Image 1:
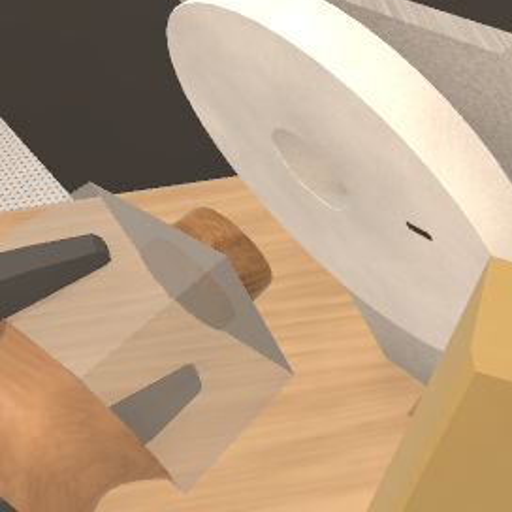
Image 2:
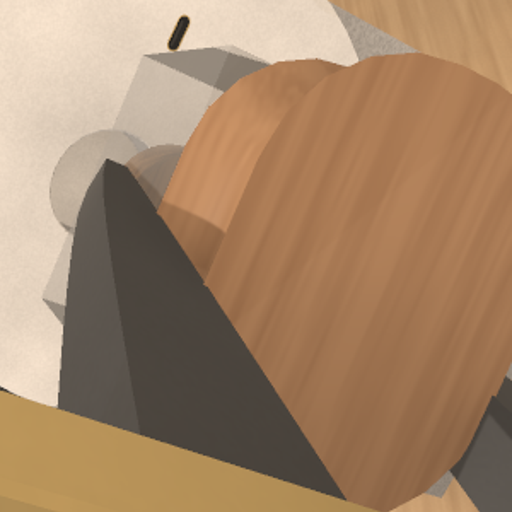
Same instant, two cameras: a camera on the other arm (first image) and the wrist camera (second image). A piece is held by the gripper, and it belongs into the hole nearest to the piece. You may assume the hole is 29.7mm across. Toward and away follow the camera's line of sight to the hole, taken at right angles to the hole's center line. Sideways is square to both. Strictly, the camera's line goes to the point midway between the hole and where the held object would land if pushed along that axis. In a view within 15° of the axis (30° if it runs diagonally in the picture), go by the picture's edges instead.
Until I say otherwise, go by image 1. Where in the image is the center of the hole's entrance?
x=311, y=171
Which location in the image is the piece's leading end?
x=234, y=245
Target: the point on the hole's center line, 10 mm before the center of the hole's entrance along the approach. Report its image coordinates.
x=280, y=196
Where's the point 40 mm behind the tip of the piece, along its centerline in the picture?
x=59, y=391
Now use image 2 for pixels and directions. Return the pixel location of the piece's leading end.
x=163, y=206
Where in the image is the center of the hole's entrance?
x=106, y=187
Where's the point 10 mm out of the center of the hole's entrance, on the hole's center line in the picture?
x=124, y=199
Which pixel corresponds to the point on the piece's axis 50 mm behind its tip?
x=349, y=284
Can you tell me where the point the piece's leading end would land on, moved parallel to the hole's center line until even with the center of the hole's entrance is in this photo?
x=112, y=175
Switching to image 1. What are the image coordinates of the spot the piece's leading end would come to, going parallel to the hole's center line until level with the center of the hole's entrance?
x=318, y=175
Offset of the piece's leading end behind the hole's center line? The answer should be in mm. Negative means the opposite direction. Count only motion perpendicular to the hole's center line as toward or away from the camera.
-3
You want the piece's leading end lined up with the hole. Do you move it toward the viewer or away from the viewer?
away
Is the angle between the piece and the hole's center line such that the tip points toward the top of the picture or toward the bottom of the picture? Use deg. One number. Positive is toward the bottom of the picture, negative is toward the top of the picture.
0
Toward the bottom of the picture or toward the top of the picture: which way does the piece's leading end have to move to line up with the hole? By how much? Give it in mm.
up, 2 mm
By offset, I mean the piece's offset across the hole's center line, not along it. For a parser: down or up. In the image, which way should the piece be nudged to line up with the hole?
up
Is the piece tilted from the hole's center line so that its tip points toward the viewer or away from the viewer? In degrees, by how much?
away, 6°
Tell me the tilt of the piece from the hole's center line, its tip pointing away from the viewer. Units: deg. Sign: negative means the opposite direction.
6
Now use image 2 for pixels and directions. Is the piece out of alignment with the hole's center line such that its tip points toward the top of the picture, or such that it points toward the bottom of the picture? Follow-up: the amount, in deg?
down, 6°
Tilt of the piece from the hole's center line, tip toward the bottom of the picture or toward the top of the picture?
down
